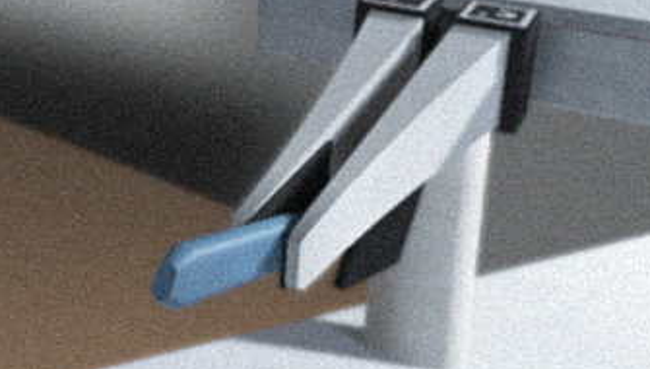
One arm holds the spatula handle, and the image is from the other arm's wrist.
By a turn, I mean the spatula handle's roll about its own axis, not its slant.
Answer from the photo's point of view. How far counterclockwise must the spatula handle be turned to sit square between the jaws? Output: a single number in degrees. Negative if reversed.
9

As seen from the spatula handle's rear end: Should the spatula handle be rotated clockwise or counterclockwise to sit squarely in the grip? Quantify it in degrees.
clockwise, 9°

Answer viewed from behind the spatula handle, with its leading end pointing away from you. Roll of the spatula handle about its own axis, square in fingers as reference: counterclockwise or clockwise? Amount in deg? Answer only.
counterclockwise, 9°

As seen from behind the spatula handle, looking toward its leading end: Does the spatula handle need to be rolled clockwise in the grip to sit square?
yes
